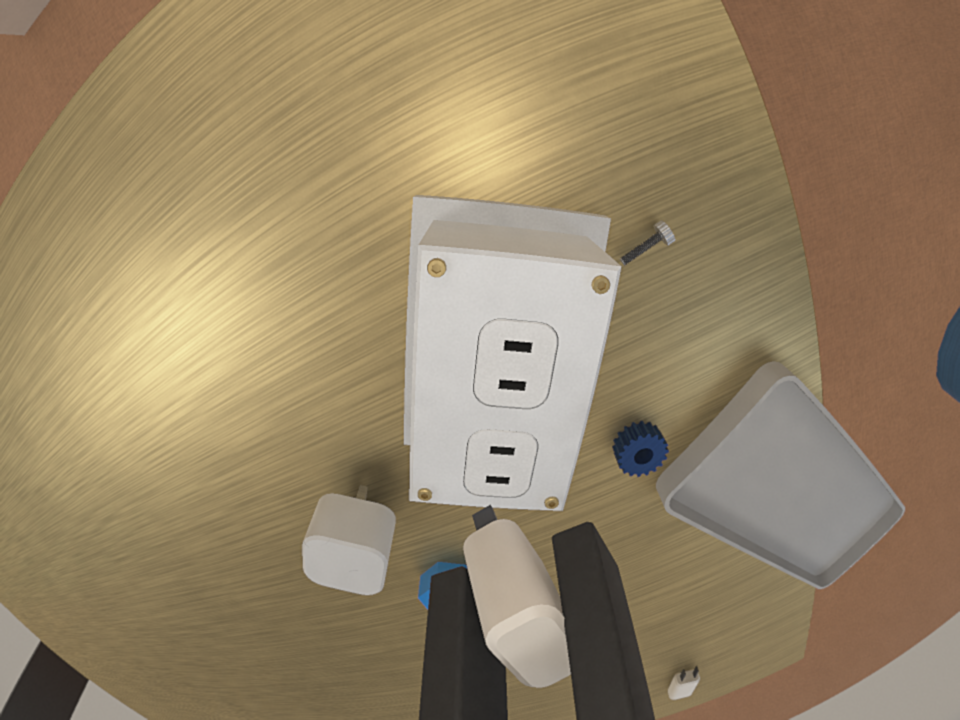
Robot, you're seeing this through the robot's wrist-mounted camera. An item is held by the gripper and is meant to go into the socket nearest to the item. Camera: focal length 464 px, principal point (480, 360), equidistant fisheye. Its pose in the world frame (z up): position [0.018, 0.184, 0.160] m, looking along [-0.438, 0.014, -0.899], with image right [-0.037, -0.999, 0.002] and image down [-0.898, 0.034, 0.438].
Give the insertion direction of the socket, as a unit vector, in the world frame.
[0.00, 0.00, -1.00]

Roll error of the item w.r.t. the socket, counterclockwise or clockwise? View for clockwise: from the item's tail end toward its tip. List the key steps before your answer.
Across its tip, its midline runs from (483, 531) to (501, 520)
Matched to the socket, that would run from (482, 526) to (503, 526)
So it's rolled about 34° counterclockwise
Answer: Counterclockwise

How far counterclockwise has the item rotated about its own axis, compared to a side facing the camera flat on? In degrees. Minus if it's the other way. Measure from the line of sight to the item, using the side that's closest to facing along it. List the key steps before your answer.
Across its tip, its midline runs from (483, 531) to (501, 520)
Square to the camera, that would run from (482, 529) to (502, 522)
So it's rolled about 12° counterclockwise
Answer: 12

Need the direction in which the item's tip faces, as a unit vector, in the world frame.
[-0.28, 0.16, -0.95]

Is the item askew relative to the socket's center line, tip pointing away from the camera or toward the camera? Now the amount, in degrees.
Away, 16°

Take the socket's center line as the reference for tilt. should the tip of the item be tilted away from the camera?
no

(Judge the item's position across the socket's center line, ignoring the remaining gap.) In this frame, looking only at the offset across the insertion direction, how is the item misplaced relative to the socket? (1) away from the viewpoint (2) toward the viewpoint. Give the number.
1

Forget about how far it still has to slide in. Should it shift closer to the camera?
Yes

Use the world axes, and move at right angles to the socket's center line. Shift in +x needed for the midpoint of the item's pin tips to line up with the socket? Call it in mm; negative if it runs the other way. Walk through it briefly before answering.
Move right ≈ 3.1 mm, along [0.02, -1.00, 0.00]
Move away from the camera ≈ -3.4 mm, along [-1.00, -0.02, 0.00]
x: 3.1 × 0.02 + -3.4 × -1.0 = 3.5 mm
Answer: 3.5

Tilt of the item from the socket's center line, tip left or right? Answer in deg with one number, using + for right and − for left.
-10

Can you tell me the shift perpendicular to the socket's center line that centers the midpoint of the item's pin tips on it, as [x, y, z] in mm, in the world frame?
[3.4, -3.1, 0.0]
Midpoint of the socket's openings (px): (499, 465)
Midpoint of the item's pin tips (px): (492, 526)
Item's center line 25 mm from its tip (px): (510, 574)
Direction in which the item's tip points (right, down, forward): [-0.15, -0.16, 0.97]
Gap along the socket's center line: 24.5 mm
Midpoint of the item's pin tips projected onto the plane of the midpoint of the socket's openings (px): (491, 473)
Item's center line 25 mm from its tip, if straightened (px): (494, 594)
